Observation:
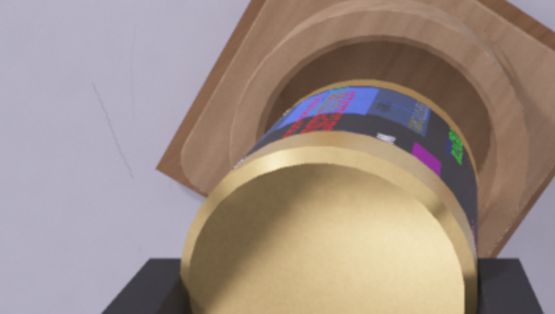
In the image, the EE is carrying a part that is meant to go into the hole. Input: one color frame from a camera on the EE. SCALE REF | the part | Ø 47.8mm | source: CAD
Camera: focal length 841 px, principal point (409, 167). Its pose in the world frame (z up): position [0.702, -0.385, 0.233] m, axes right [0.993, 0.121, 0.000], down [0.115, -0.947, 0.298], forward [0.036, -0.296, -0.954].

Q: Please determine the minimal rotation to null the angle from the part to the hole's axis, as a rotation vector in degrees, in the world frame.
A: [0, 4, 0]

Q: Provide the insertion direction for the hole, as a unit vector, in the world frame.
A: [0.00, 0.00, -1.00]

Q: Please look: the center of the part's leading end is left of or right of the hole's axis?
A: Left

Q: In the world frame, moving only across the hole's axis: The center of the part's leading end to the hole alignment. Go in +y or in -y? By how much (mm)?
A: +y, 0.7 mm

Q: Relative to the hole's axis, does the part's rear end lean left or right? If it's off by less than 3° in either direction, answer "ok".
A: Left

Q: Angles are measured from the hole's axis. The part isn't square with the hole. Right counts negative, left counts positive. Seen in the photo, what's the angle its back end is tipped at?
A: 4.5°

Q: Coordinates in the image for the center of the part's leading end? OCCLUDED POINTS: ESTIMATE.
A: (368, 185)

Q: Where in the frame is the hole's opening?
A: (379, 160)

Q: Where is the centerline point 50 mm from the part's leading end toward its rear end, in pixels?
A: (330, 282)

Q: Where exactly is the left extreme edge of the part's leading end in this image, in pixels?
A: (271, 169)

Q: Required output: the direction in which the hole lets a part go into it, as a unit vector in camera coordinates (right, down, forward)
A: [0.00, -0.30, 0.95]

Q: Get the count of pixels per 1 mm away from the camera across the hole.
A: 4.0

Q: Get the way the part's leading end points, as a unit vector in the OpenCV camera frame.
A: [0.08, -0.30, 0.95]

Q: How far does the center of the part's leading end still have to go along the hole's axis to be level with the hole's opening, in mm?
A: 17.3 mm

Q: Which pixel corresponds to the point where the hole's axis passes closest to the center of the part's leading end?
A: (377, 183)

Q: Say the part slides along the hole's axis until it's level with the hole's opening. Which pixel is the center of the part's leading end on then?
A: (372, 162)

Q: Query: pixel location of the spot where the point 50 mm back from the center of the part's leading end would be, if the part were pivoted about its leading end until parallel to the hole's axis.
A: (354, 283)
